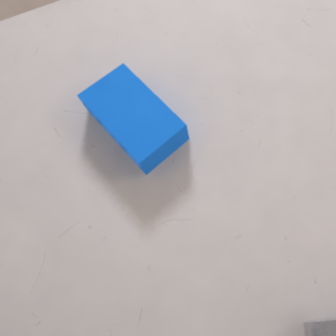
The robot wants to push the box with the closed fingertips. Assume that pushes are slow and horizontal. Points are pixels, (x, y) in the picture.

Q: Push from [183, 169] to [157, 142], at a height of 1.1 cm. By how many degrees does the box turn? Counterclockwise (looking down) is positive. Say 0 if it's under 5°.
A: 0
